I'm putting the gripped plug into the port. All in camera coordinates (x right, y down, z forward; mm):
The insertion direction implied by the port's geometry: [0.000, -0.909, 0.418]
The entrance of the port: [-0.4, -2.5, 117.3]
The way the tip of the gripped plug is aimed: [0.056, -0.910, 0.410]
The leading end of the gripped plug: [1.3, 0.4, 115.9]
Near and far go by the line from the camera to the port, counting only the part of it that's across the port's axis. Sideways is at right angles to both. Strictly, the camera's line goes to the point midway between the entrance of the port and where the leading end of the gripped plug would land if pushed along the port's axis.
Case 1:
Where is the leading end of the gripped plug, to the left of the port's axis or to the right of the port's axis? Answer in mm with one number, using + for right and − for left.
+1.7
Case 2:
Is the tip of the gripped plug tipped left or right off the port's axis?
right
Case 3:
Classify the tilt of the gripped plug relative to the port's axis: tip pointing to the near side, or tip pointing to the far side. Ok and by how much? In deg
0 degrees
